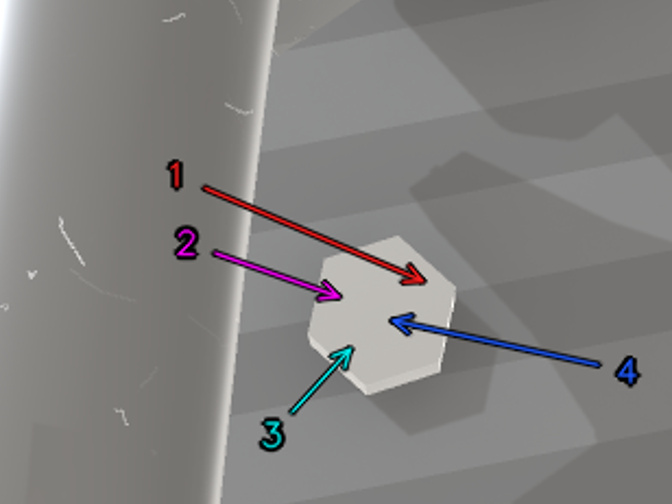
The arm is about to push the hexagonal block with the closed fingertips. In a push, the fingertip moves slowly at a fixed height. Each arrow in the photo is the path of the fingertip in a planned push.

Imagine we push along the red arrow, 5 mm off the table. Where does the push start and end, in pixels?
From (204, 188) to (422, 280)

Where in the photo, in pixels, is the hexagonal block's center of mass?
(382, 316)

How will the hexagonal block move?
It slides, and turns clockwise by about 35° (seen from above).
